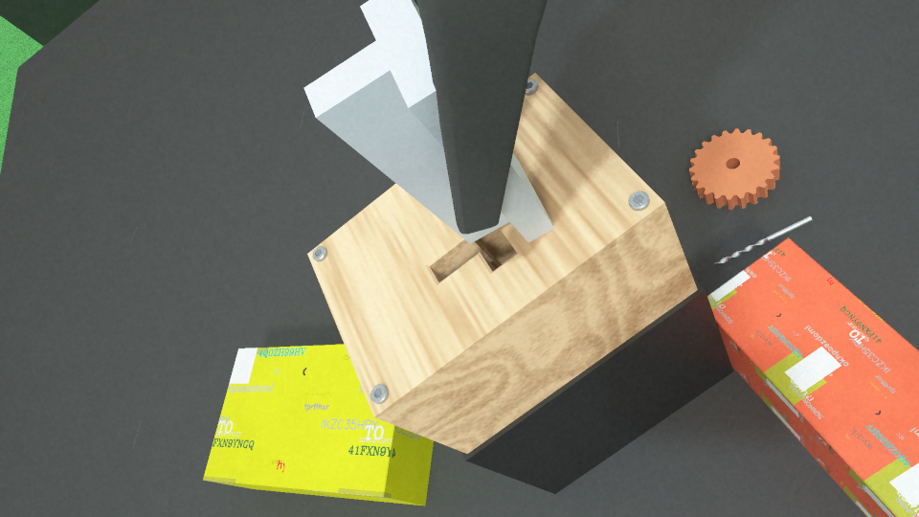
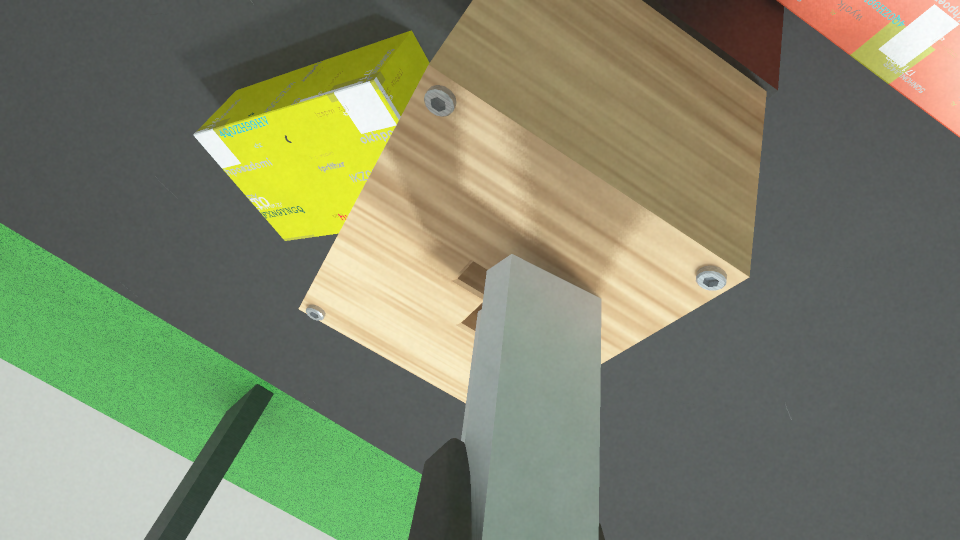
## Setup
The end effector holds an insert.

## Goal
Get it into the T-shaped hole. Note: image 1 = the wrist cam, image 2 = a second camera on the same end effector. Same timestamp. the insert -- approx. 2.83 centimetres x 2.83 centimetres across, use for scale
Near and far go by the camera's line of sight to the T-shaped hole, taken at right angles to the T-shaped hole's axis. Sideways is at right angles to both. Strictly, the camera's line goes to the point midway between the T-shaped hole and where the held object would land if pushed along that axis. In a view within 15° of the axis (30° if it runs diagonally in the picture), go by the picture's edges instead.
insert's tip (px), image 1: (500, 214)
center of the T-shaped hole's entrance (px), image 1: (464, 249)
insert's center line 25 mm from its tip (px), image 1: (478, 189)
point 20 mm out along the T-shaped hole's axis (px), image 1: (437, 223)
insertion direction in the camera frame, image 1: [0.45, 0.42, 0.79]
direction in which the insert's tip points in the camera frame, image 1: [0.34, 0.24, 0.91]
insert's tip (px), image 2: (522, 298)
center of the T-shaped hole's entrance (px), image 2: (493, 313)
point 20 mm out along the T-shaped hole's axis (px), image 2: (470, 371)
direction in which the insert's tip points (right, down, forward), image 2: [0.11, -0.83, 0.54]
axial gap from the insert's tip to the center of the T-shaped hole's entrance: 3.9 mm
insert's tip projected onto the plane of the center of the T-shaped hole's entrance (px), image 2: (526, 286)
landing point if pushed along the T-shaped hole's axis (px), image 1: (505, 219)
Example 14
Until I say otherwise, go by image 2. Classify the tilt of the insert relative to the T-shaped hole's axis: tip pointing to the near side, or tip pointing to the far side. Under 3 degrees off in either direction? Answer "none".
near side
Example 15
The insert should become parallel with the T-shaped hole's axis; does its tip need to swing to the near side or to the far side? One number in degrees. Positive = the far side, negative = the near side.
+4
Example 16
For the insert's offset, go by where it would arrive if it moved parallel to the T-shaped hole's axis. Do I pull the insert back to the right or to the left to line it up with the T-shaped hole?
left
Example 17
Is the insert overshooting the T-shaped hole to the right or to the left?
right
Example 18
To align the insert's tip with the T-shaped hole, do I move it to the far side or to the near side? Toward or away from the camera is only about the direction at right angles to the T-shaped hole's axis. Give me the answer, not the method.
far side
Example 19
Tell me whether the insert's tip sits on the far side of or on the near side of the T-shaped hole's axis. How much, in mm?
16.9 mm to the near side
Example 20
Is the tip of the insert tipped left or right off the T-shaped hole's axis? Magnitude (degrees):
13 degrees left
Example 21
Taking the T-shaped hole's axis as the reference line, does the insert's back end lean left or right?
right
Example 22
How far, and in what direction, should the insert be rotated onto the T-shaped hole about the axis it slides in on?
9 degrees counterclockwise
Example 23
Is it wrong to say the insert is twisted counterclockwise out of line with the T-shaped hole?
Yes
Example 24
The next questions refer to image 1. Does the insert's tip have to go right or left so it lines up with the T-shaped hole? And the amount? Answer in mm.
17.6 mm left
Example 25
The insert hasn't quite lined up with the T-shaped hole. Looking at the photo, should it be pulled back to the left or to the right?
It should be pulled back to the left.
